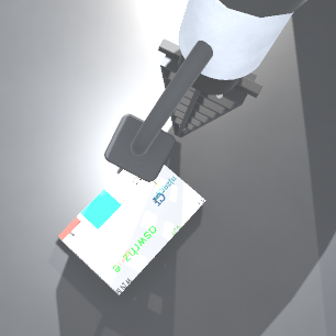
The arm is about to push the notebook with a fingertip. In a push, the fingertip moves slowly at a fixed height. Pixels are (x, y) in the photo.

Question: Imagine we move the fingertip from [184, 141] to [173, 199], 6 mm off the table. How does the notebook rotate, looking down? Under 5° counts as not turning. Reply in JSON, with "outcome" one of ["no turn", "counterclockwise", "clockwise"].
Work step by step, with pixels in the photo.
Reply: In the photo, it goes mostly down.
The center of mass is at [132, 219].
The push's line passes right of the center of mass.
Pushing down, right of the center of mass, turns it clockwise.
Answer: {"outcome": "clockwise"}
